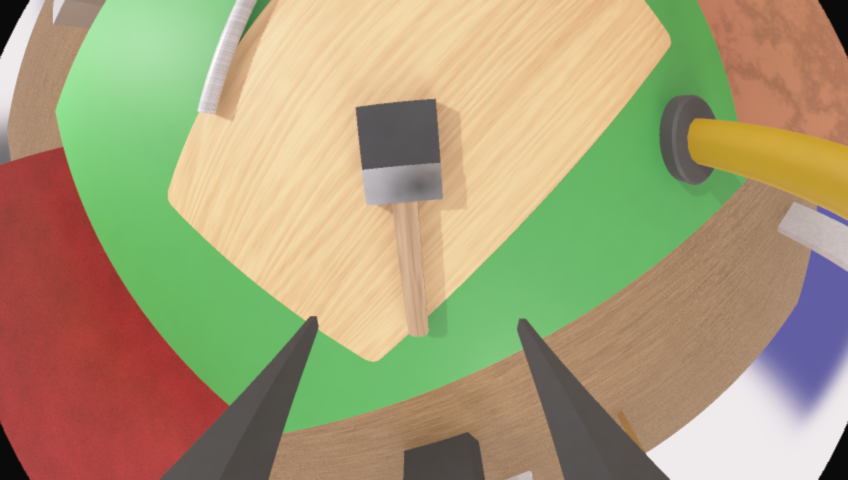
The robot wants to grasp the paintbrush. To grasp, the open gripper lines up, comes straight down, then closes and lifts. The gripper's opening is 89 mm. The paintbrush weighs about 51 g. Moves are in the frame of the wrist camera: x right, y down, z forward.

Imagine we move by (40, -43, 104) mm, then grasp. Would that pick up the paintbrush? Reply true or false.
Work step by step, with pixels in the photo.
Open fingertips: (414, 230) and (524, 232)
Their height above the table: 2 mm
Way in: a finger hits the paintbrush at (414, 237).
Answer: false

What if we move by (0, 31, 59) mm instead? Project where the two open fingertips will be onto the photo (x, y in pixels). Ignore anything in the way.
(352, 341) and (487, 343)

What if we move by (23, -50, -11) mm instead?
(361, 202) and (578, 209)
